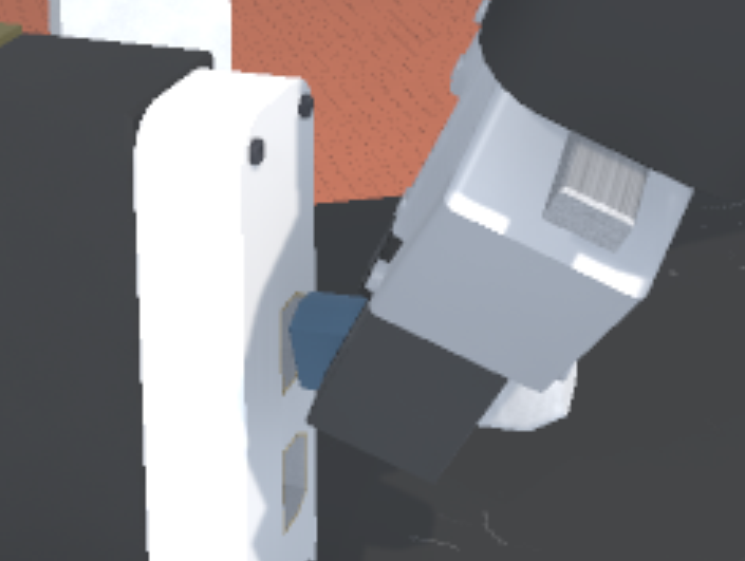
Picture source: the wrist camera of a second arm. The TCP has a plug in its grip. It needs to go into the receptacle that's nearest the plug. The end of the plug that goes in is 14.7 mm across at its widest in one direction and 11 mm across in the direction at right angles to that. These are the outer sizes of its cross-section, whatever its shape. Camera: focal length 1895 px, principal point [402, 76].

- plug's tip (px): [303, 335]
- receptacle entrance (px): [293, 338]
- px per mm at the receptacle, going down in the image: 5.9
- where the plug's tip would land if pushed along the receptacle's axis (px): [294, 333]

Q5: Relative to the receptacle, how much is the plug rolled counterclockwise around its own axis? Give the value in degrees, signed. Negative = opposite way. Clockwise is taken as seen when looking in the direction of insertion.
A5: 22

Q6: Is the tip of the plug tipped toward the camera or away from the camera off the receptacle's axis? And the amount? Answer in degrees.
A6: toward, 1 deg
